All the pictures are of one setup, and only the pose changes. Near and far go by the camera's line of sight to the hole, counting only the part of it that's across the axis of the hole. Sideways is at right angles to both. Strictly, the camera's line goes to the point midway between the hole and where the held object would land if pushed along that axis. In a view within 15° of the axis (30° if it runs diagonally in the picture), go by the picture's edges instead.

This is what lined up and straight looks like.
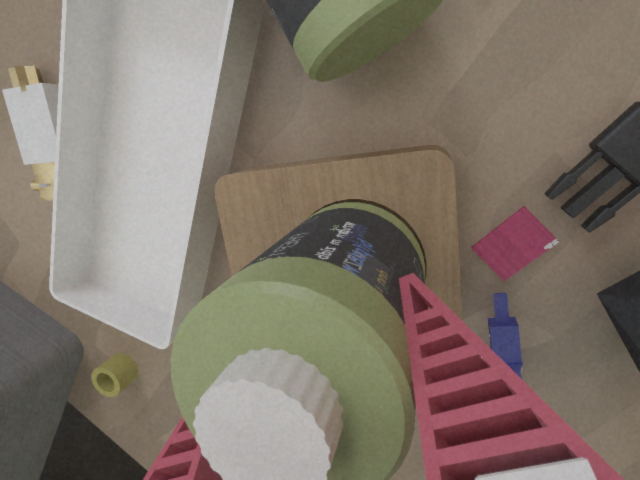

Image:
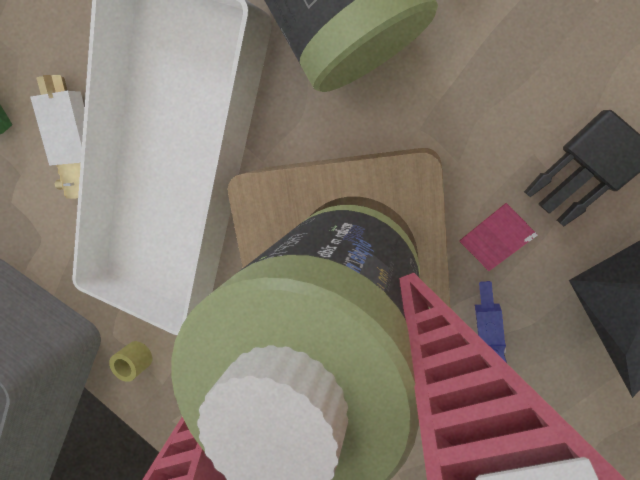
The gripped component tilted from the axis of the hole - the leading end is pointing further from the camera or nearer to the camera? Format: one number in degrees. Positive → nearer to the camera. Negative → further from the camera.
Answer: -2

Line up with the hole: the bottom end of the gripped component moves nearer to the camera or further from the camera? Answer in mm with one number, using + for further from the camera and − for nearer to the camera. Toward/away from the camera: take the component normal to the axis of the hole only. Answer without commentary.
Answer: +2.3

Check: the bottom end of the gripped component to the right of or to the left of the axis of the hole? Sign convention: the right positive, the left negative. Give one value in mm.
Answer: +1.3
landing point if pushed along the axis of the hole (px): x=359, y=254

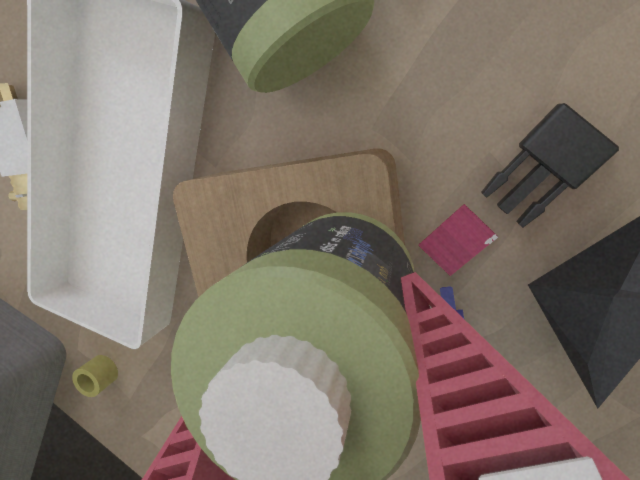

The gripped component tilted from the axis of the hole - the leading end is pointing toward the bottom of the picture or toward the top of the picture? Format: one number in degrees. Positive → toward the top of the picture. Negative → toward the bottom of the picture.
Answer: -5

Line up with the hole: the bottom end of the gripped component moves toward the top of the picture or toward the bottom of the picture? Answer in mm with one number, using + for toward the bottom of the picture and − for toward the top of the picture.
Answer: -2.0

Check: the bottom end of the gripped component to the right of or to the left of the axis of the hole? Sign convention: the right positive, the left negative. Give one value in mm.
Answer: +22.4
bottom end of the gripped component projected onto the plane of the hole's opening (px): x=349, y=273
